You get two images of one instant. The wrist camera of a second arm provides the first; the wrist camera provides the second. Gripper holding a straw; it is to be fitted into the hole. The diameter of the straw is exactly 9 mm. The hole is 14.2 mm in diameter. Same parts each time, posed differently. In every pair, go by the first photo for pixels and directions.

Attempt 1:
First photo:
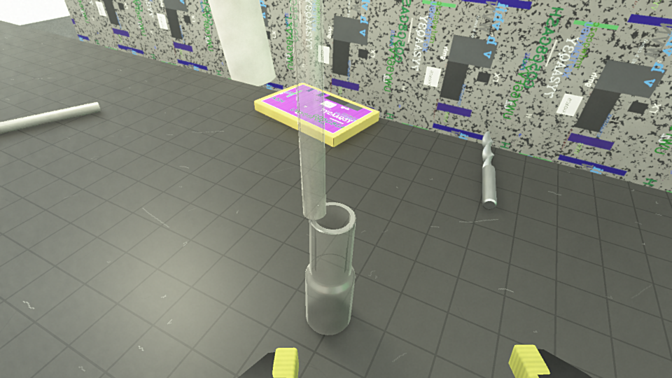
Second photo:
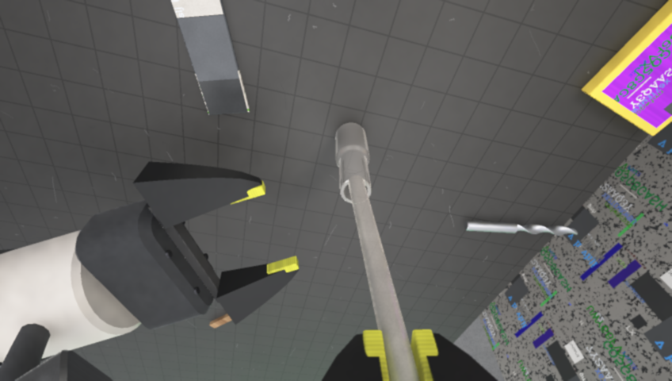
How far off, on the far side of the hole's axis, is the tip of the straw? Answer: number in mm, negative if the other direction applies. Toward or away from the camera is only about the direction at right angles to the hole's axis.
2

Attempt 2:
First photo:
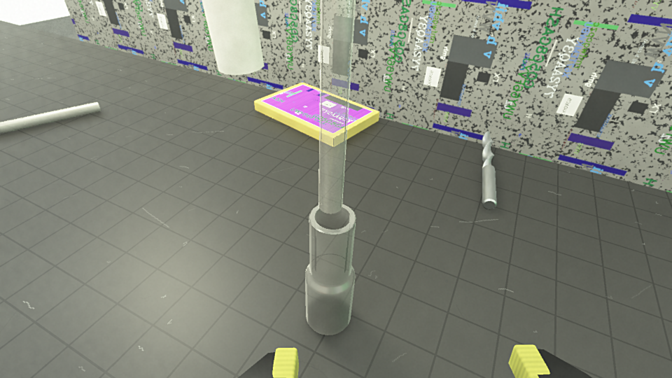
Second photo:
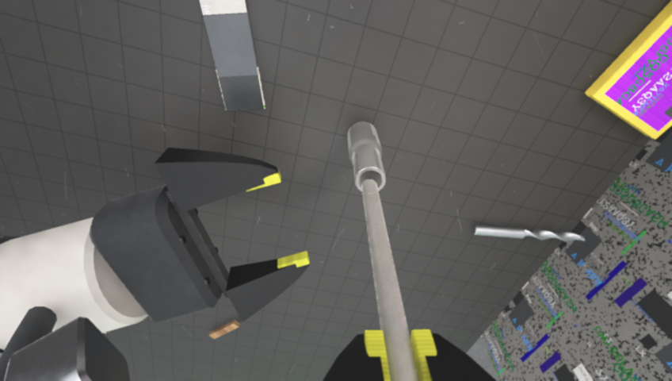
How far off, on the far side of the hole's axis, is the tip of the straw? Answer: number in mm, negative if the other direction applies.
-1
